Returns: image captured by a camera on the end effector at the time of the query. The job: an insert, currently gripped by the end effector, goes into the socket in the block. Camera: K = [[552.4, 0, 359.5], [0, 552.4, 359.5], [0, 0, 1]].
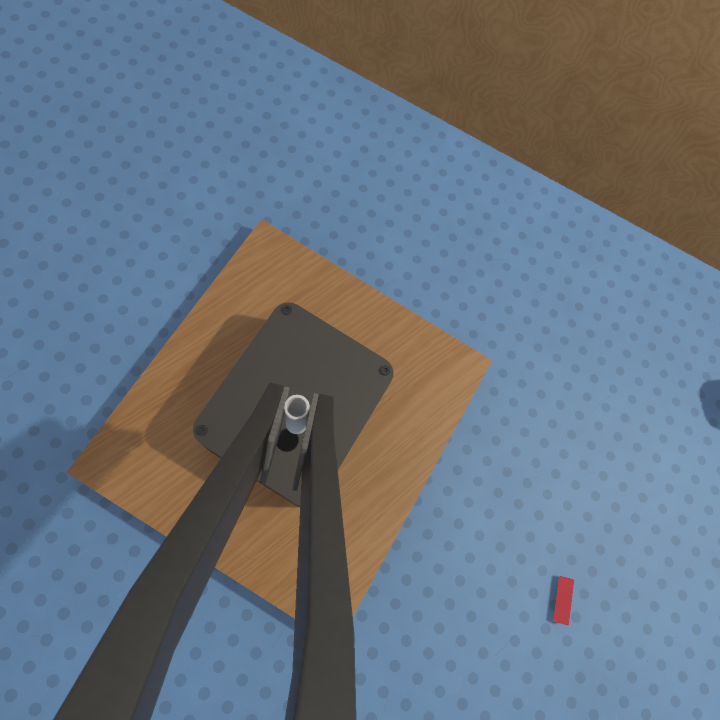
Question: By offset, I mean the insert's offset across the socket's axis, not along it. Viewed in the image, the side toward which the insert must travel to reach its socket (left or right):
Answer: Left
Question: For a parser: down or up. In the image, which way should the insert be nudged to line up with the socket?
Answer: up
